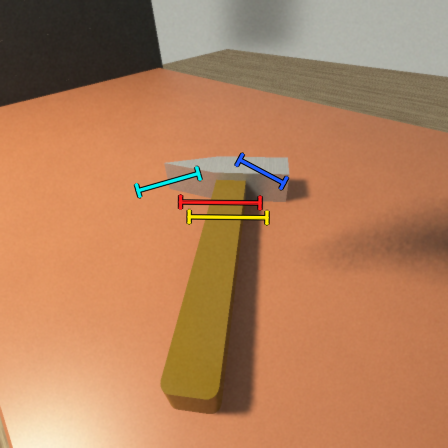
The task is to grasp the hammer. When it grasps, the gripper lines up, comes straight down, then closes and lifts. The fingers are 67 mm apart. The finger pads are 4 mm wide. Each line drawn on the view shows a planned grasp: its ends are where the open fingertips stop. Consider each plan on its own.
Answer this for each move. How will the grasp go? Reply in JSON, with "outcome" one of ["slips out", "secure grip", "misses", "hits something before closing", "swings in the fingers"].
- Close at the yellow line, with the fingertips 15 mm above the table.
{"outcome": "swings in the fingers"}
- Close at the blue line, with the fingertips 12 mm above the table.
{"outcome": "hits something before closing"}
